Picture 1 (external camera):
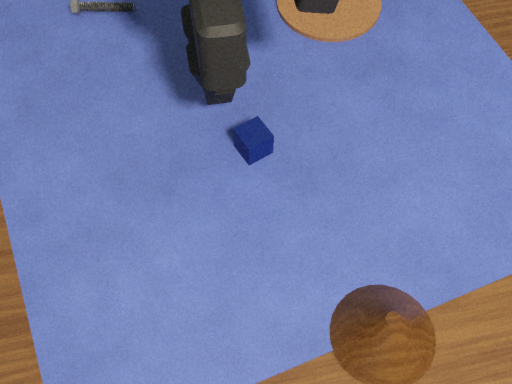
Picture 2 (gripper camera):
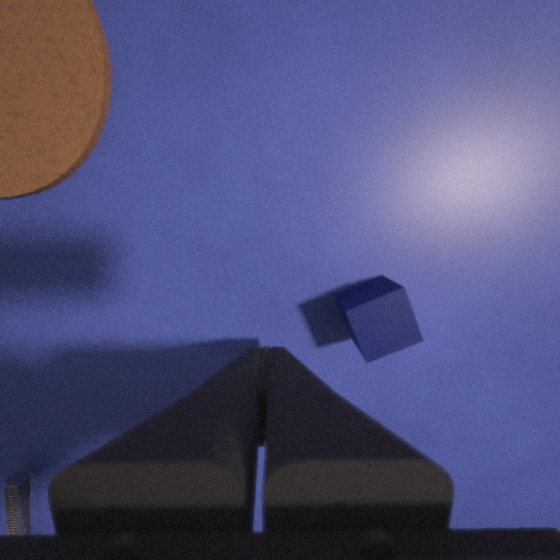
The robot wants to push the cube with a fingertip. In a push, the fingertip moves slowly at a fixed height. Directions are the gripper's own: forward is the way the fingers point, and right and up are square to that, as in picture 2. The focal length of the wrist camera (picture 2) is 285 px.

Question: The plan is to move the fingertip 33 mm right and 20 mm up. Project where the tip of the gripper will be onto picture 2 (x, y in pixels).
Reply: (360, 315)

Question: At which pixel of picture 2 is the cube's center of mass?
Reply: (374, 316)

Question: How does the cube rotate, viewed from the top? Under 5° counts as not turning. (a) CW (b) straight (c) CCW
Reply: a
